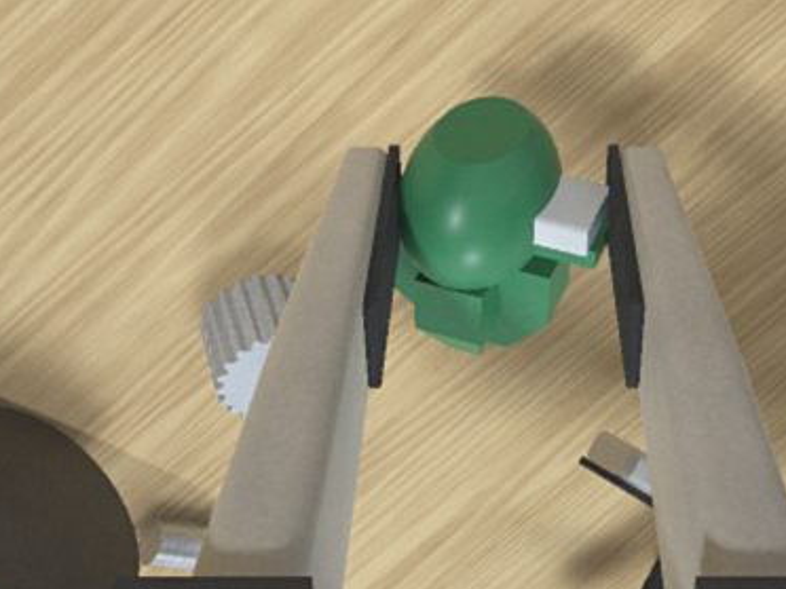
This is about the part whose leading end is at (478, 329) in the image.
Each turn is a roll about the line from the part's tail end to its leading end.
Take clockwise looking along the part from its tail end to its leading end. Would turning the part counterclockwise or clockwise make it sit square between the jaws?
counterclockwise
